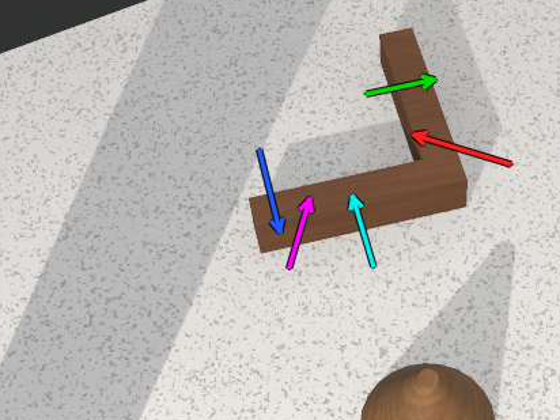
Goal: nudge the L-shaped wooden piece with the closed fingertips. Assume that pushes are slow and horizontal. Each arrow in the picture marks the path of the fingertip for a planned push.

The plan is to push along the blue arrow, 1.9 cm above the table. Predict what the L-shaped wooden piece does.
It slides, and turns counterclockwise by about 15° (seen from above).

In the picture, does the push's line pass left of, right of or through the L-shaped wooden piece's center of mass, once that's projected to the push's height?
Left of it

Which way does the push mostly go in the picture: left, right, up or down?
down

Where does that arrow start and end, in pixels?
From (259, 150) to (279, 231)
